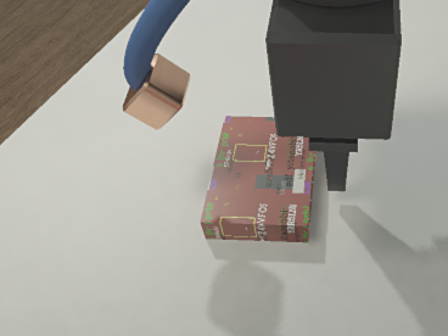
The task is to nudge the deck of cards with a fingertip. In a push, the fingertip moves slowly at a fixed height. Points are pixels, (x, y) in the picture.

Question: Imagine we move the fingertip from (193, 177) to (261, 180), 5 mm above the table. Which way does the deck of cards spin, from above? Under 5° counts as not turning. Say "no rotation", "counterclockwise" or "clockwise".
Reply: no rotation
